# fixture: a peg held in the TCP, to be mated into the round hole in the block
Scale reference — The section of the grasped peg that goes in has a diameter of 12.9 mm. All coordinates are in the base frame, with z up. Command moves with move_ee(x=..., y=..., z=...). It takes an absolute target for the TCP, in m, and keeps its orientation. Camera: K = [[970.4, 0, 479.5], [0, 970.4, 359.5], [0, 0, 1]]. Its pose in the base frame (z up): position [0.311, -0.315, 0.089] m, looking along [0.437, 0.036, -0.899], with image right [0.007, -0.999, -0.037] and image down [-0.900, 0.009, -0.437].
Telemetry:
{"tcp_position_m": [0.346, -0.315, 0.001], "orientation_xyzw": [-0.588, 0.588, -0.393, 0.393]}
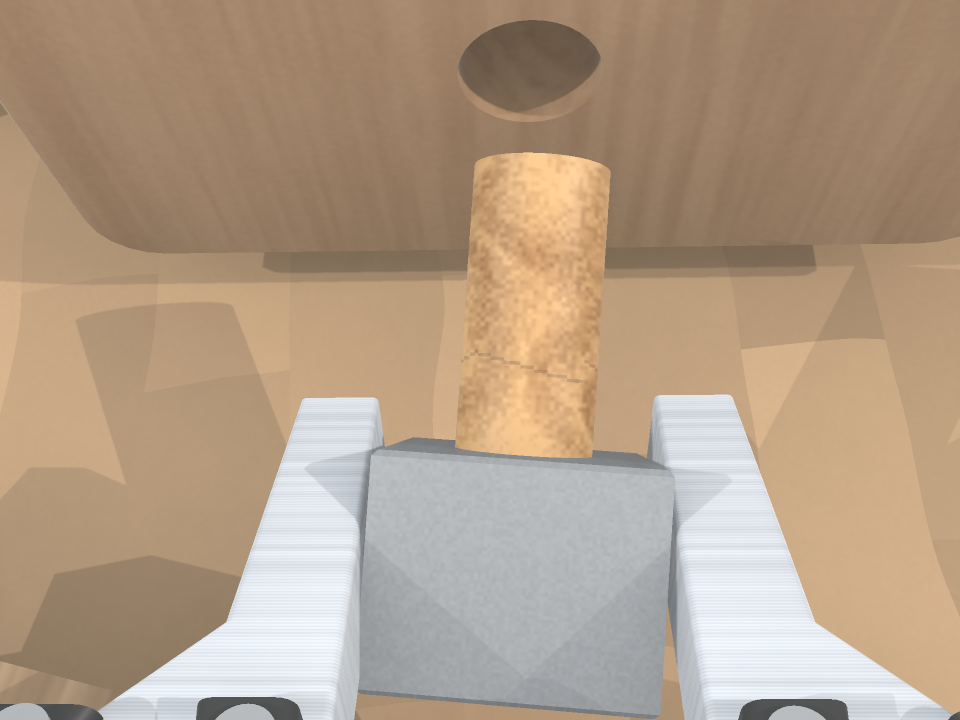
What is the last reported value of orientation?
[-0.588, 0.588, -0.393, 0.393]
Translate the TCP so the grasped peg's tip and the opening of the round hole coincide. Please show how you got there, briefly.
Now at [0.346, -0.315, 0.001]
Move by [0.009, 0.001, 0.003]
x: 0.346 + 0.009 = 0.355
y: -0.315 + 0.001 = -0.314
z: 0.001 + 0.003 = 0.004
Answer: move_ee(x=0.355, y=-0.314, z=0.004)
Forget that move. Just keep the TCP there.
move_ee(x=0.346, y=-0.315, z=0.001)
